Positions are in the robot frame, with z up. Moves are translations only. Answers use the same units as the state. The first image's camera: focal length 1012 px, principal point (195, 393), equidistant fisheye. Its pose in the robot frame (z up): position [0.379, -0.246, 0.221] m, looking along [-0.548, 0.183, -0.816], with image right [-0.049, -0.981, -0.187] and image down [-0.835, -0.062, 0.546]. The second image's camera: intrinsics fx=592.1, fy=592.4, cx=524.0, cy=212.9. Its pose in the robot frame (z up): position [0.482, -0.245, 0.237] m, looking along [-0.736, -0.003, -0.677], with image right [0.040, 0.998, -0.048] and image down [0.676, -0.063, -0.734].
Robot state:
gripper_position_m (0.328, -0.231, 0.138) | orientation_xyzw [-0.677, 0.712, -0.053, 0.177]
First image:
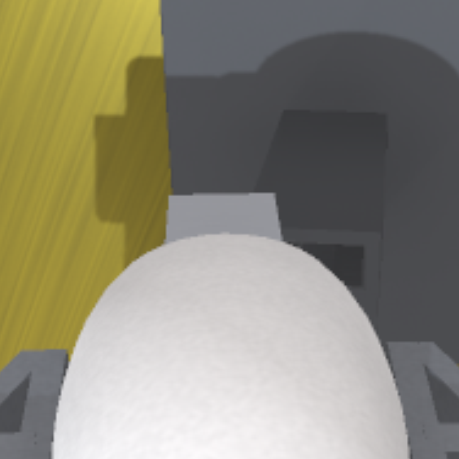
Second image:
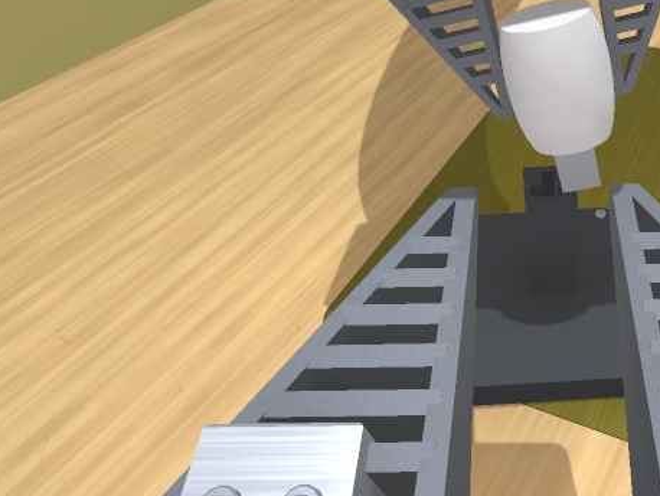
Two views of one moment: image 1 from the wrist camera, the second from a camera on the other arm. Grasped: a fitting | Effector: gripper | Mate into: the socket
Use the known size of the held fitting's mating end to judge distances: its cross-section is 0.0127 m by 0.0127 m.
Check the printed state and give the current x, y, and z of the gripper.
(0.328, -0.231, 0.138)
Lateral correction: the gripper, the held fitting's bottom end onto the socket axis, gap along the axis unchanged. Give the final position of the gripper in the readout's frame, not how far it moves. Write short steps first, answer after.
Now at (0.328, -0.231, 0.138)
Move by (-0.013, -0.010, 0.000)
x: 0.328 - 0.013 = 0.315
y: -0.231 - 0.010 = -0.241
z: 0.138 + 0.000 = 0.138
Answer: (0.315, -0.241, 0.138)
